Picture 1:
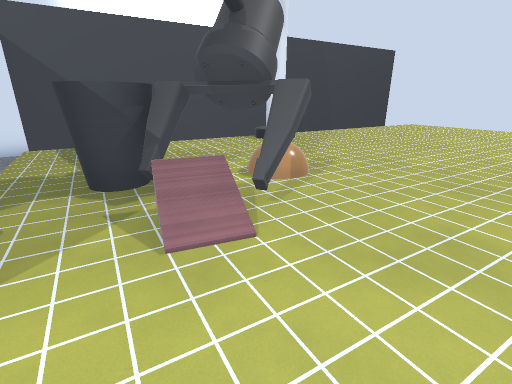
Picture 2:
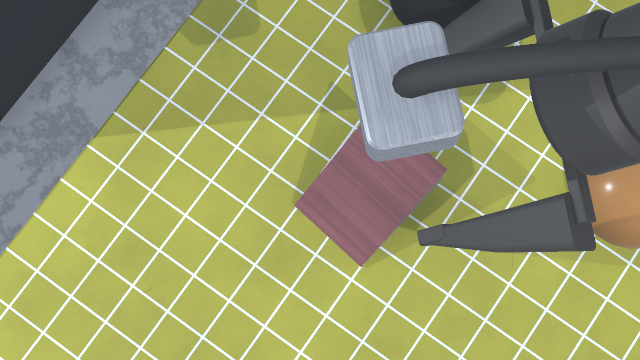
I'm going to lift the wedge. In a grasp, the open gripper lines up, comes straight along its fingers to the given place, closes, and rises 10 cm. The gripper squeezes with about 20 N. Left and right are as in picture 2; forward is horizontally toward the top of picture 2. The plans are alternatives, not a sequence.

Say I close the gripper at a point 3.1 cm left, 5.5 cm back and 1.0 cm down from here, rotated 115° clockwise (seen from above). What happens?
The fingers miss it, and close on air.

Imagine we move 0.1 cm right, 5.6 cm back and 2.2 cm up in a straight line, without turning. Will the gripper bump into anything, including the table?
Yes.
